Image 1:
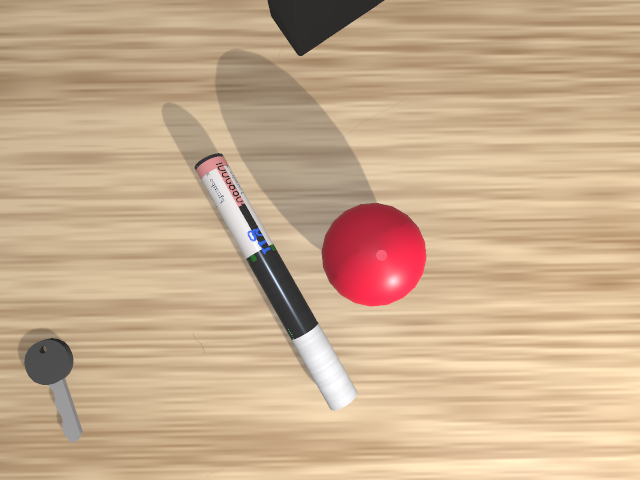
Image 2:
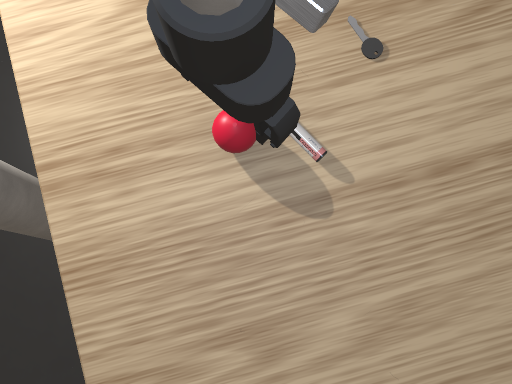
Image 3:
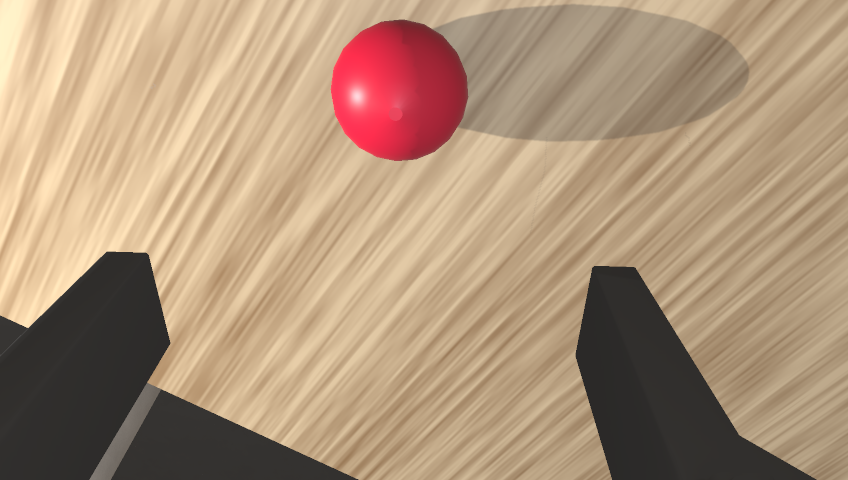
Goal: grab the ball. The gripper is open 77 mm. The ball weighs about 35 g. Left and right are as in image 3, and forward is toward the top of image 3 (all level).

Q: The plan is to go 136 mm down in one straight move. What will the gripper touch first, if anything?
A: Nothing
